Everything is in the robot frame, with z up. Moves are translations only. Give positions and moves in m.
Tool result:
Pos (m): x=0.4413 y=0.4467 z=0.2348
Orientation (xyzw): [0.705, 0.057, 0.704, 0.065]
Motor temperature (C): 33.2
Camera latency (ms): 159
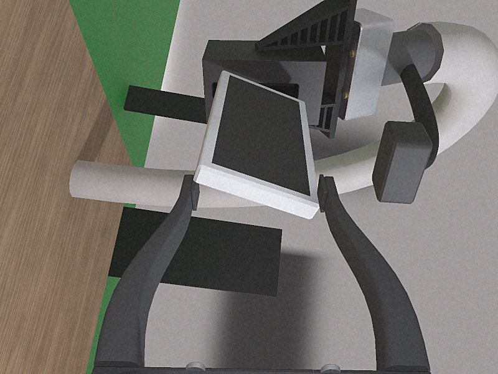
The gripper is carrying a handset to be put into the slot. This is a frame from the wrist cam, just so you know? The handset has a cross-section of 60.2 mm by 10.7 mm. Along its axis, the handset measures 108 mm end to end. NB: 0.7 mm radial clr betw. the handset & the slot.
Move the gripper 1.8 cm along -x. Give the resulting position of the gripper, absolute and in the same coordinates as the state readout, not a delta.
x=0.4233 y=0.4467 z=0.2348
